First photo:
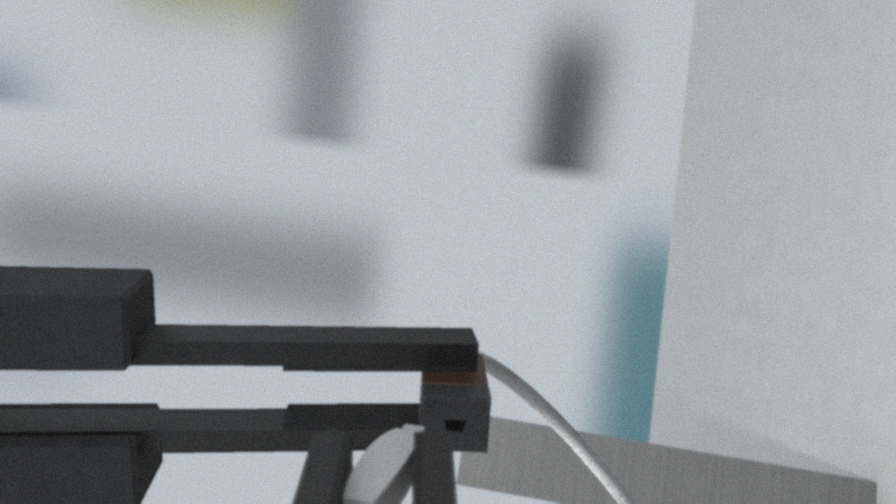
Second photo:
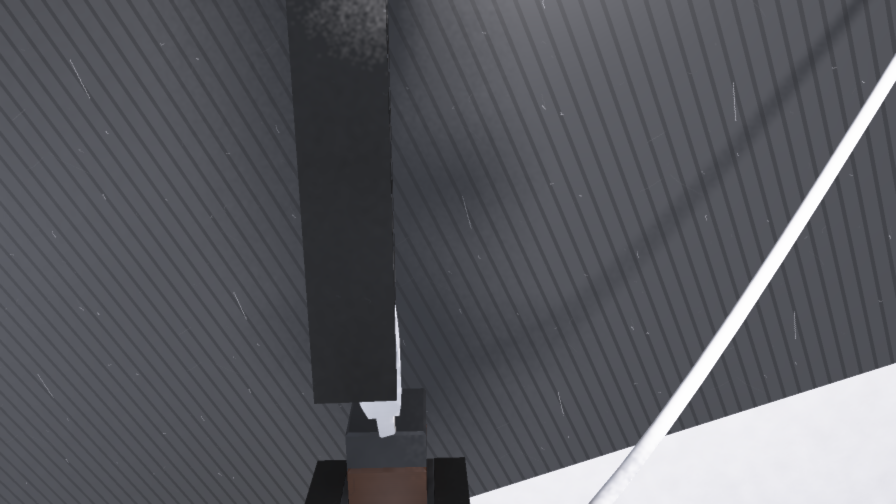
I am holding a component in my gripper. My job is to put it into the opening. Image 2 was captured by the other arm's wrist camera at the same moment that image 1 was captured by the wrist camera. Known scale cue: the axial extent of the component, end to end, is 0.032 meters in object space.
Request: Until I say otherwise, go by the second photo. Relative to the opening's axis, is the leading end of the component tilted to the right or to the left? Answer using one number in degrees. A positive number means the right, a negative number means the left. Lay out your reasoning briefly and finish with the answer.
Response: Leading end at (388, 428)
10 mm back along its center line: (379, 380)
If it were straight, that would be at (385, 368)
The difference has a component of 6.6 px to the left
At about 7.0 px/mm, that's 6.6 / 7.0 = 0.9 mm
Its rear end leans asin(0.9 / 10) = 5° that way, so its leading end points to the right
Answer: 5
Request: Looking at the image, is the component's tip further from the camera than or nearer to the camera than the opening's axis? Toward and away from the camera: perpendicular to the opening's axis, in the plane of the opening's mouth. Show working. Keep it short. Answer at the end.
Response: The second photo: leading end at (388, 428), opening at (387, 409)
The first photo: leading end at (415, 429), opening at (455, 425)
Let g be the gap along the axis, d the offset away from the second photo's camera, and s the offset to the right in the second photo
s ≈ -0.1 mm
In the second photo it looks -2.8 mm out along the axis: 0.86 g + 0.51 d = -2.8
In the first photo it looks -7.9 mm across the axis (right is positive): 1.0 d - 0.07 s = -7.9
Solving: g = 1.4 mm, d = -7.9 mm
Answer: Nearer
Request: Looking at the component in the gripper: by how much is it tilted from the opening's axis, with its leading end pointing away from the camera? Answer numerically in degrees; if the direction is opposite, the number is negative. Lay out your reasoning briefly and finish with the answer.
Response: If it were straight, the component would be seen about 58° from end-on
It's seen about 43° from end-on
Its rear end leans 58 - 43 = 15° nearer to the camera, so its leading end points further from the camera
Answer: 15
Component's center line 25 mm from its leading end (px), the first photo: (372, 491)
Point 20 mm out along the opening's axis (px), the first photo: (460, 483)
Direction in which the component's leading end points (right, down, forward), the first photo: [0.24, -0.15, 0.96]
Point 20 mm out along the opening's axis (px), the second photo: (384, 293)
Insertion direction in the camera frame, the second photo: [0.00, 0.95, 0.30]
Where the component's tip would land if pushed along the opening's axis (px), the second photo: (388, 436)
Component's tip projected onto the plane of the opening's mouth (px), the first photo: (415, 426)
